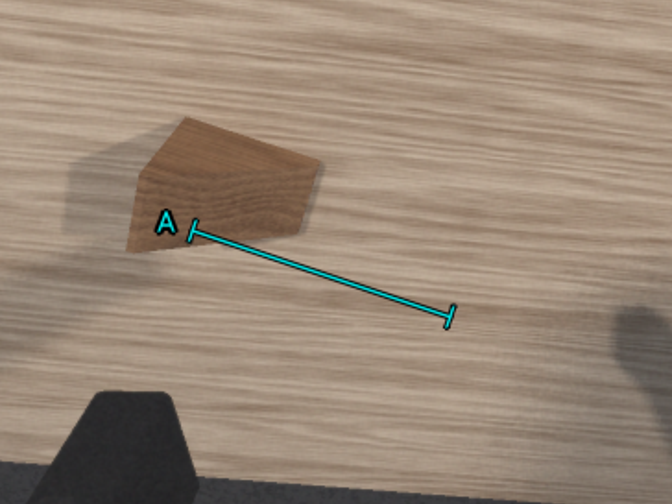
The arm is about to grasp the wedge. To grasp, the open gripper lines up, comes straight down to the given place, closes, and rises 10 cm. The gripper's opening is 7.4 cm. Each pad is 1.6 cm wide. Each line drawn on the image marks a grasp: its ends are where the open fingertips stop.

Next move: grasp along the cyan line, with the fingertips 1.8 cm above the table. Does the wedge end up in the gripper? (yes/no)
no
